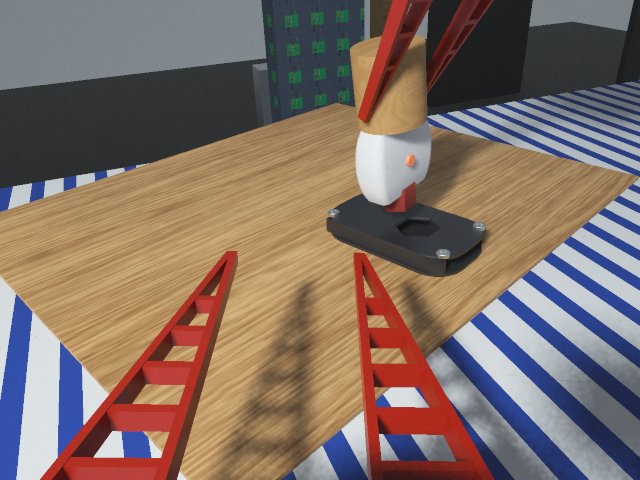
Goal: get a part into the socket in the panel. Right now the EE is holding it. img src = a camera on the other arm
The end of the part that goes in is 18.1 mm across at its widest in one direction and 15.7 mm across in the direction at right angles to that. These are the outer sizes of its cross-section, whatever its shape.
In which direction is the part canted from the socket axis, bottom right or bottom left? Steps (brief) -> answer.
Bottom at (397, 203)
50 mm back along its center line: (391, 105)
If it were straight, that would be at (400, 102)
The difference has a component of 9.2 px left
At about 2.28 px/mm, that's 9.2 / 2.28 = 4.0 mm
Its upper end leans asin(4.0 / 50) = 5° that way, so its bottom points right
So: Right

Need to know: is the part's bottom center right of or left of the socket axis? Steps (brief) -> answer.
Bottom at (397, 203), socket at (417, 226)
Gap along the axis ≈ 9.8 mm
Pushed straight in, it lands at (397, 221)
Its miss has a component of 20.2 px left
Scale that way ≈ 2.05 px/mm
Offset = 20.2 / 2.05 = 9.9 mm
So: Left

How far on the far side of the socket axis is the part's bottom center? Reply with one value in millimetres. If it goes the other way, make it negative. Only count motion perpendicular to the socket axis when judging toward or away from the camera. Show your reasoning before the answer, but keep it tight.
Bottom at (397, 203), socket at (417, 226)
Gap along the axis ≈ 9.8 mm
Pushed straight in, it lands at (397, 221)
Its miss has a component of 4.1 px away from the camera
Scale that way ≈ 0.96 px/mm
Offset = 4.1 / 0.96 = 4.3 mm
So: 4.3

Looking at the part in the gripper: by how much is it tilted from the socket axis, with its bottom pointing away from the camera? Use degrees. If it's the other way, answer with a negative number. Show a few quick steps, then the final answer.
If it were straight, the part would be seen about 64° from end-on
It's seen about 60° from end-on
Its upper end leans 64 - 60 = 4° toward the camera, so its bottom points away from the camera
So: 4

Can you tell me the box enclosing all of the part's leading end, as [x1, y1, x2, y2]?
[381, 196, 414, 211]

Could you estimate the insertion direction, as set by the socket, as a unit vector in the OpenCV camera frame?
[0.04, 0.87, 0.50]

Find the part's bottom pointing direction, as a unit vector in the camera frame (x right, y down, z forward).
[0.13, 0.83, 0.55]
